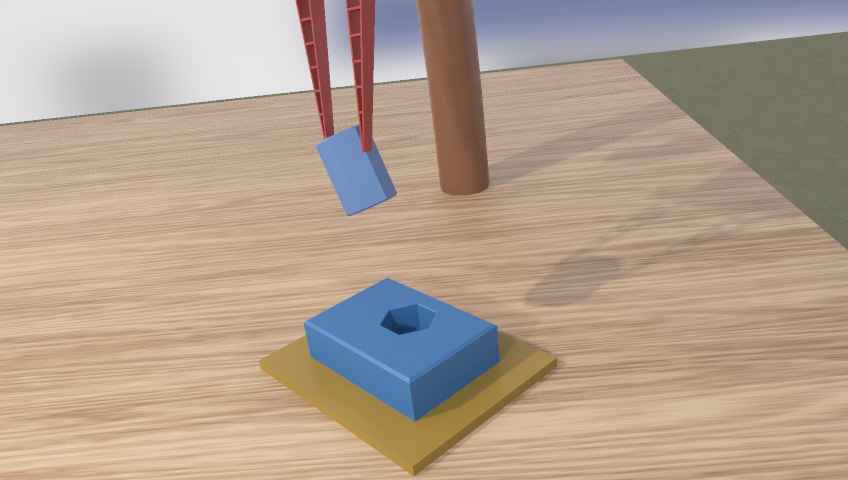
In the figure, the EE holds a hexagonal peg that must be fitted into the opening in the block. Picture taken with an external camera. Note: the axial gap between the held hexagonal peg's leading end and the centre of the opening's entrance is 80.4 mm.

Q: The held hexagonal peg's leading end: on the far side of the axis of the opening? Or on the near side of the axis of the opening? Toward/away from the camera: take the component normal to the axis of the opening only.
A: Far side
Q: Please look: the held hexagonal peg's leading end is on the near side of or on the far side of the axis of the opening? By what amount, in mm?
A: Far side, 17.1 mm
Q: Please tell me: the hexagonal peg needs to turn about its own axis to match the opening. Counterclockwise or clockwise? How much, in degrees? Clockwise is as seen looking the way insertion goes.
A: 0.0°
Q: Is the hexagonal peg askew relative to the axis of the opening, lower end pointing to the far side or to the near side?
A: Near side
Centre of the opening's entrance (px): (408, 318)
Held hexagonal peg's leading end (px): (372, 205)
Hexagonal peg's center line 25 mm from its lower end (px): (357, 171)
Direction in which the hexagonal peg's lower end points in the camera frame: [0.40, 0.91, 0.11]
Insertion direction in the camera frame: [0.11, 0.90, 0.43]
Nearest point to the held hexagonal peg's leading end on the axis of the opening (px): (394, 212)
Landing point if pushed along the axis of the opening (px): (388, 308)
